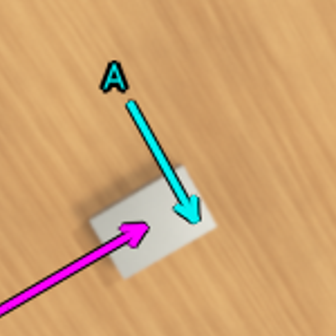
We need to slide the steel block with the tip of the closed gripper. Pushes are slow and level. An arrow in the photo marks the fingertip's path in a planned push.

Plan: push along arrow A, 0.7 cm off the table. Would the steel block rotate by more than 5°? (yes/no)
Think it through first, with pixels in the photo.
The push goes from [130, 104] to [194, 219].
In the photo, it goes mostly down.
The center of mass is at [152, 220].
The push's line passes right of the center of mass.
Pushing down, right of the center of mass, turns it clockwise.
Answer: yes
